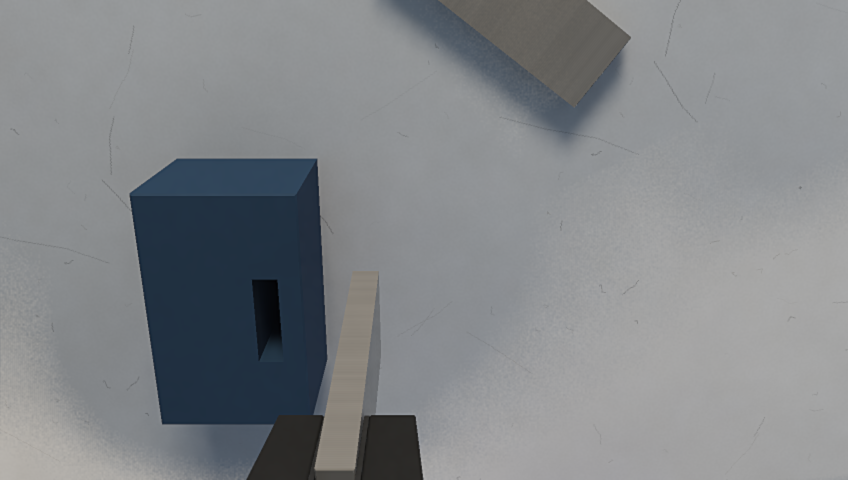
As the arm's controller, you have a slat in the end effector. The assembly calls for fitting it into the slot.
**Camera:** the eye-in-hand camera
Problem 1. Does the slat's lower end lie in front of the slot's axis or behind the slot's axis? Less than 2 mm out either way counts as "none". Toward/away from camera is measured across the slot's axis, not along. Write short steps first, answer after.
Tip at x=367, y=313, slot at x=268, y=321
Gap along the axis ≈ 7.7 mm
Pushed straight in, it lands at x=369, y=299
Its miss has a component of 50.7 px toward the viewer
Scale that way ≈ 3.78 px/mm
Offset = 50.7 / 3.78 = 13.4 mm
Answer: In front

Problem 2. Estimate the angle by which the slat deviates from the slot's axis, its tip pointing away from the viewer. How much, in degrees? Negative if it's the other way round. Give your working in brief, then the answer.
If it were straight, the slat would be seen about 26° from end-on
It's seen about 30° from end-on
Its back end leans 30 - 26 = 4° away from the viewer, so its tip points toward the viewer
Answer: -4

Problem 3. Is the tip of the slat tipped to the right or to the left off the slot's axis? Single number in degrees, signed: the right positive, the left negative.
-1

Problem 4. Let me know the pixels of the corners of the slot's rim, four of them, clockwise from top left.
x=251, y=279, x=277, y=279, x=283, y=362, x=258, y=362

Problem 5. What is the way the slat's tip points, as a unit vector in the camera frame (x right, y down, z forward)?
[0.00, -0.41, 0.91]

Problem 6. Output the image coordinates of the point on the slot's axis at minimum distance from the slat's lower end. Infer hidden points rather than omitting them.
x=261, y=336

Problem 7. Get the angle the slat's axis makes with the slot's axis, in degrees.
4
